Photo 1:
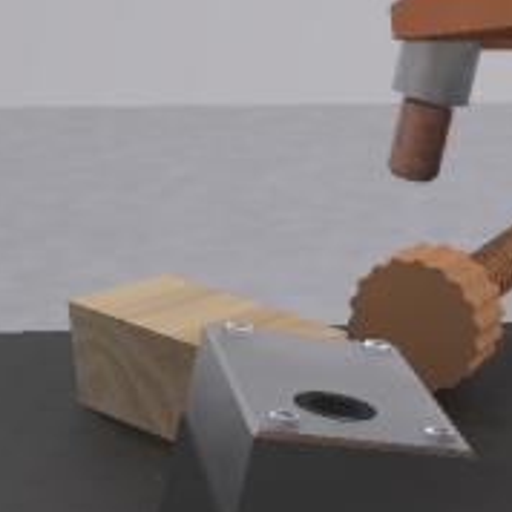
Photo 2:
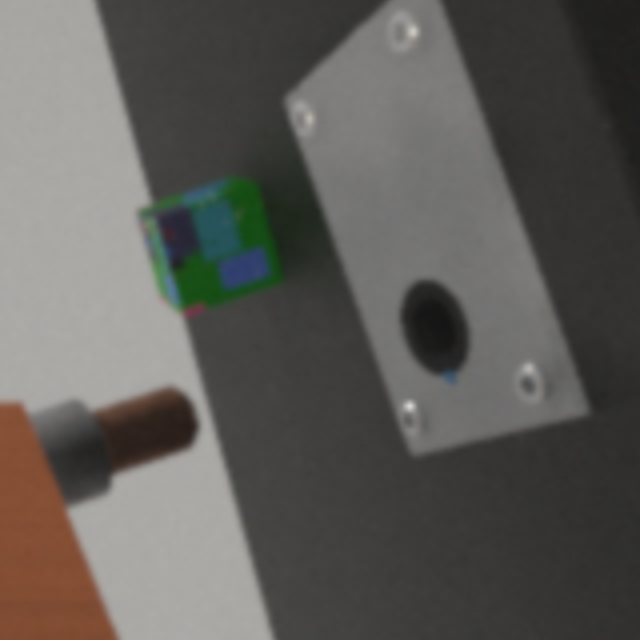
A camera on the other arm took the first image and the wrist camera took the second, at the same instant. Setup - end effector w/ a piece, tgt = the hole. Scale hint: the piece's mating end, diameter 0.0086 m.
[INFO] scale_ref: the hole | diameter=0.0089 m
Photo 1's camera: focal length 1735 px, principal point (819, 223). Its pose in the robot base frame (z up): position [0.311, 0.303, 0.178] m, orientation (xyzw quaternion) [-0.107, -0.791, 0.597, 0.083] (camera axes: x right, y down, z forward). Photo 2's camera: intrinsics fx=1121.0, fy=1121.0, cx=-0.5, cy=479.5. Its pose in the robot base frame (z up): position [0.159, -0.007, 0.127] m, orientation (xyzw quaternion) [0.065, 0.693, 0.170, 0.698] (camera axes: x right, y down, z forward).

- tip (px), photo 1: (411, 177)
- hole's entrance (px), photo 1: (335, 406)
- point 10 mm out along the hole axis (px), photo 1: (348, 350)
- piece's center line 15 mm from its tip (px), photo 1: (431, 90)
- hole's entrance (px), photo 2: (434, 328)
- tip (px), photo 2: (187, 415)
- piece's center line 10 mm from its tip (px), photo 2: (117, 438)
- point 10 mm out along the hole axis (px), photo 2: (374, 348)
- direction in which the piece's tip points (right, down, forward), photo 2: [0.92, -0.31, 0.25]
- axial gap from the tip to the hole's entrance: 41.2 mm
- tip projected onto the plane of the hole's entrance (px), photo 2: (451, 327)
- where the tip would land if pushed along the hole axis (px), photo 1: (356, 409)

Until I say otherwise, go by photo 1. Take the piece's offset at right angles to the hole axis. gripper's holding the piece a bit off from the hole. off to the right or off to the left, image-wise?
to the right
